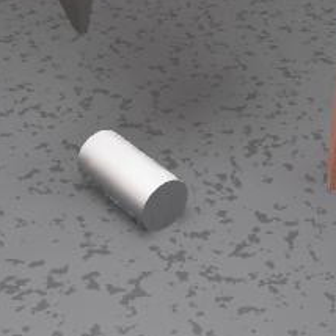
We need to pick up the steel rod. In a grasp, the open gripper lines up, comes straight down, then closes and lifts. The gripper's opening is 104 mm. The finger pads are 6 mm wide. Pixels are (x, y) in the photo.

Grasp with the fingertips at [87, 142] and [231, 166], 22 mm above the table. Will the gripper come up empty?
Yes
